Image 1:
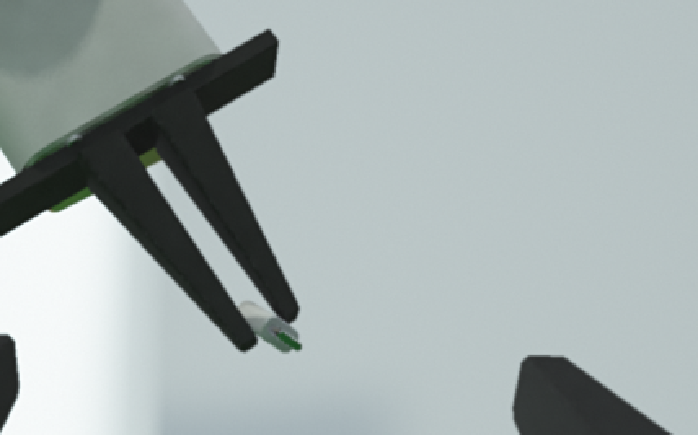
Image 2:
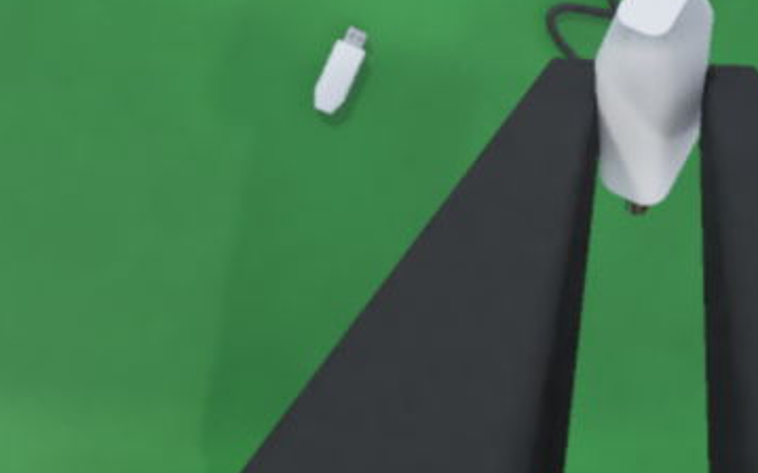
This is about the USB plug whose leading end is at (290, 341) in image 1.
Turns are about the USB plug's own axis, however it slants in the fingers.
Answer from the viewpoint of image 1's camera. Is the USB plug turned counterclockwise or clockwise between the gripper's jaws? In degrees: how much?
Counterclockwise, 24 degrees
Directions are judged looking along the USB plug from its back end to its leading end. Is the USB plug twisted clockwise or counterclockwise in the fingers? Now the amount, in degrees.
Clockwise, 24 degrees
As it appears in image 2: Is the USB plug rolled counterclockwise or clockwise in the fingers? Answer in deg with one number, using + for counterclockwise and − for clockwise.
-24
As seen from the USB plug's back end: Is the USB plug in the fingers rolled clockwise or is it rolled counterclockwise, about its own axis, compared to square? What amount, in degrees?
Clockwise, 24 degrees
